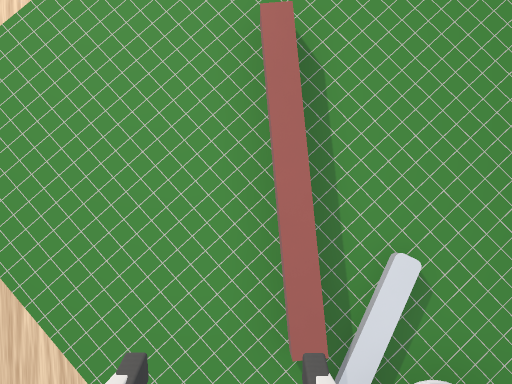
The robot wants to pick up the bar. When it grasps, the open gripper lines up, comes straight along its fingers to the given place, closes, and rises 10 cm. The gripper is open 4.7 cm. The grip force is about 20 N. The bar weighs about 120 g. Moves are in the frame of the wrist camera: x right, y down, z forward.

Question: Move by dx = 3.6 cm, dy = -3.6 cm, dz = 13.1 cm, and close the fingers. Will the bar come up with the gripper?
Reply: No.
